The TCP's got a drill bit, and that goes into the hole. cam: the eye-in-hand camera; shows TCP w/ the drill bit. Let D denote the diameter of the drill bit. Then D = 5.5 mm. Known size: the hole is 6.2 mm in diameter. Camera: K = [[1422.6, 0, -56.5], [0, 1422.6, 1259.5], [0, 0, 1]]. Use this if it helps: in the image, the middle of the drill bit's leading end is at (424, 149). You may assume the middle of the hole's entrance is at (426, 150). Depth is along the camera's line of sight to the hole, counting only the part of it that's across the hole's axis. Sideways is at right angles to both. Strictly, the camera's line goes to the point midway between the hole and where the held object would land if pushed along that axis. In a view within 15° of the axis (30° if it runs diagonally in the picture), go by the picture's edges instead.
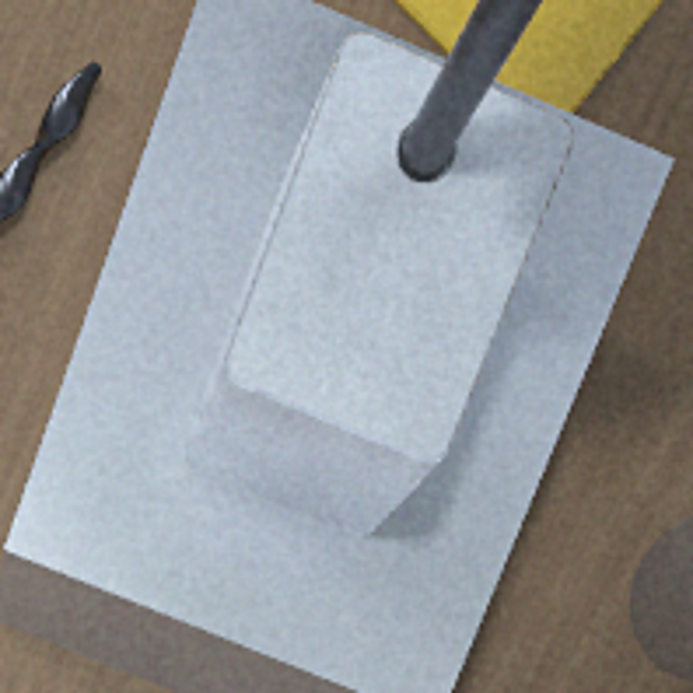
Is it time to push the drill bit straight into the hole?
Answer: Yes. It's lined up and straight, so push it straight in.
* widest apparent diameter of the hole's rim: 61 px
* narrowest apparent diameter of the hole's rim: 52 px
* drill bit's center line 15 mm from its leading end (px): (470, 68)
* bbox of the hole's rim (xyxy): [399, 119, 452, 179]
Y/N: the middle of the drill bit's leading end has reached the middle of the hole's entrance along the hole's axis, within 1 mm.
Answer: yes
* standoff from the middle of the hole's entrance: 0.1 mm
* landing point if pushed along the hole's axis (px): (424, 149)
